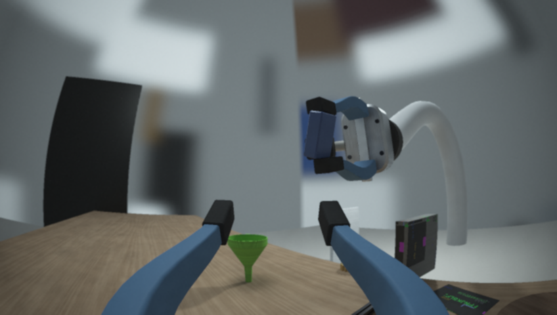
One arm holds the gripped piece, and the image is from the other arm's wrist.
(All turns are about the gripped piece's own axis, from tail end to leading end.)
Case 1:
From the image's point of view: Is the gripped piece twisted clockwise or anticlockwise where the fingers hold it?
clockwise
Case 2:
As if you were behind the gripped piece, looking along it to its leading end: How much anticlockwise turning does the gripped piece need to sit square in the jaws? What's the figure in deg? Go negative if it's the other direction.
-19
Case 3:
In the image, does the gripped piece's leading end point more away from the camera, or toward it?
toward
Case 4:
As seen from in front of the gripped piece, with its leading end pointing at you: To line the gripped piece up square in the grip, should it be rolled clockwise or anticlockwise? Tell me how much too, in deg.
anticlockwise, 19 deg
